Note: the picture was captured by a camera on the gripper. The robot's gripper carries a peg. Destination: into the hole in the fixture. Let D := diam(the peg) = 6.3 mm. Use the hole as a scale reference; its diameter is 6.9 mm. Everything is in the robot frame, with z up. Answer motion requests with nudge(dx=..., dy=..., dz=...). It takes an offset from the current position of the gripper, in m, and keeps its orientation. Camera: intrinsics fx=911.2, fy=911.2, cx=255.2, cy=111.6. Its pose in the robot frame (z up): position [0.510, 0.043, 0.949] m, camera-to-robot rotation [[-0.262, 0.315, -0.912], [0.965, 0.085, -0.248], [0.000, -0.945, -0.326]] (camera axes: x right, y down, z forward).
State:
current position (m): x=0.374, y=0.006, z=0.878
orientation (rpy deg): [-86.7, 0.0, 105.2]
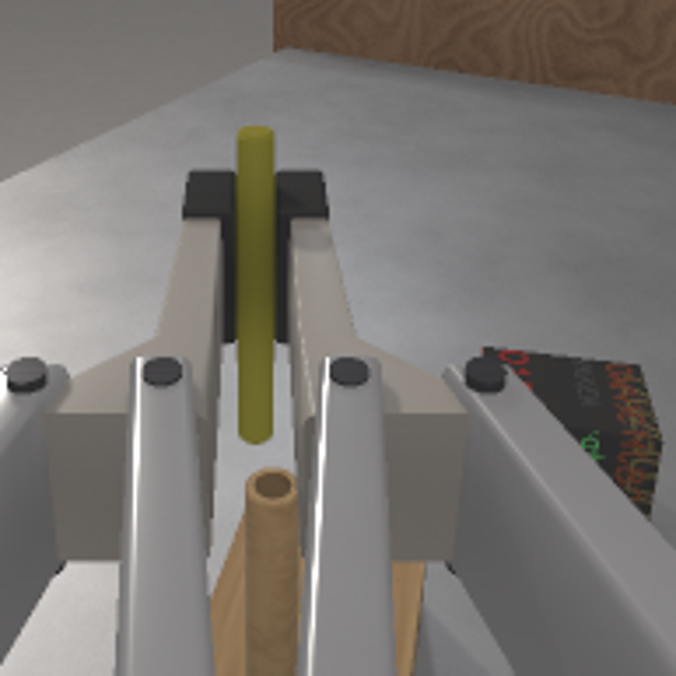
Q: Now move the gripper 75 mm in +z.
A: nudge(dx=0.000, dy=0.000, dz=0.075)
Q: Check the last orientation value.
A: [-86.7, 0.0, 105.2]
